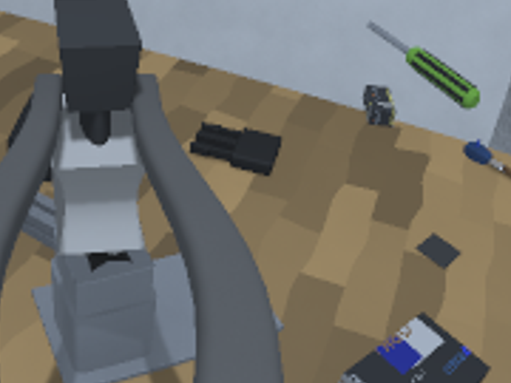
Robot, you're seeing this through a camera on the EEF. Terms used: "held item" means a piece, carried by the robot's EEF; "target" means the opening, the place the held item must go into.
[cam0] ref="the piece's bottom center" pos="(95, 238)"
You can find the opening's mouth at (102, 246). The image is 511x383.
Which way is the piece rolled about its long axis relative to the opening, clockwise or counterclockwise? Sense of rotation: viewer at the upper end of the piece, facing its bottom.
Clockwise

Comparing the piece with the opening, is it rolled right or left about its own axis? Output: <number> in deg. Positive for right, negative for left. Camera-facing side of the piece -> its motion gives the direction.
-12

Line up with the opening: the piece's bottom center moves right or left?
Right

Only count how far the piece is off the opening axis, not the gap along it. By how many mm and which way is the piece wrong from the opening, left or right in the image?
3 mm left

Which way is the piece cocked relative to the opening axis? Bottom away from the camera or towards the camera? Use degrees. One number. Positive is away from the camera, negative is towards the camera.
0

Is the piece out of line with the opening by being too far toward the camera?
Yes

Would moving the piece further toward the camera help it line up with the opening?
No

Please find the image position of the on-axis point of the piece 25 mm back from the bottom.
(94, 180)

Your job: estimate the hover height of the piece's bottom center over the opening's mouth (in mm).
15

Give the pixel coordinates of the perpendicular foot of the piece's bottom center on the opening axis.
(103, 215)
